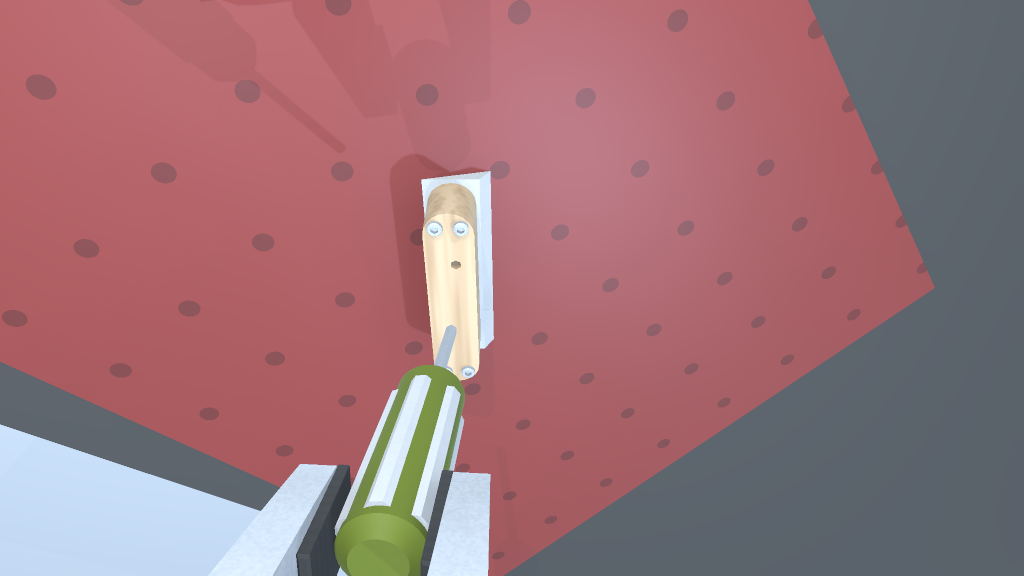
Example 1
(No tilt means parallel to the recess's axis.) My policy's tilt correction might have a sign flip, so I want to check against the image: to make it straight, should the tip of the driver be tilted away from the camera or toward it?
The tip should be tilted toward the camera.
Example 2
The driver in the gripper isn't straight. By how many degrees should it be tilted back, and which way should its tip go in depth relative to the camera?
17°, tip toward the camera
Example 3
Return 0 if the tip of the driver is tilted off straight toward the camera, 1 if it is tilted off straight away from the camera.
1
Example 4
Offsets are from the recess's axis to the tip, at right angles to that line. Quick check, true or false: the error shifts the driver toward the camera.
True
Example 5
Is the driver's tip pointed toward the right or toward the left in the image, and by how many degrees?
Toward the right, 5°
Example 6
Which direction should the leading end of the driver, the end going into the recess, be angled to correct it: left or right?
left
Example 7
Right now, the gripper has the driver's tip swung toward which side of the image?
Right
